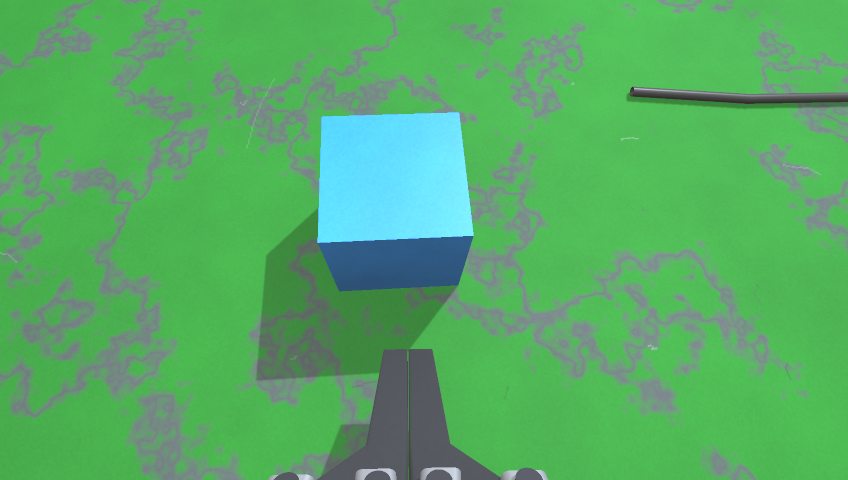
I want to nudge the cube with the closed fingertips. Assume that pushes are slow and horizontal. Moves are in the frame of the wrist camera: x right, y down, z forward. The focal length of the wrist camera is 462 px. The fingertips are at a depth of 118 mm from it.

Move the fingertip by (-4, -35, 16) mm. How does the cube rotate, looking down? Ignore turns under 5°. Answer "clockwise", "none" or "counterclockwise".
none
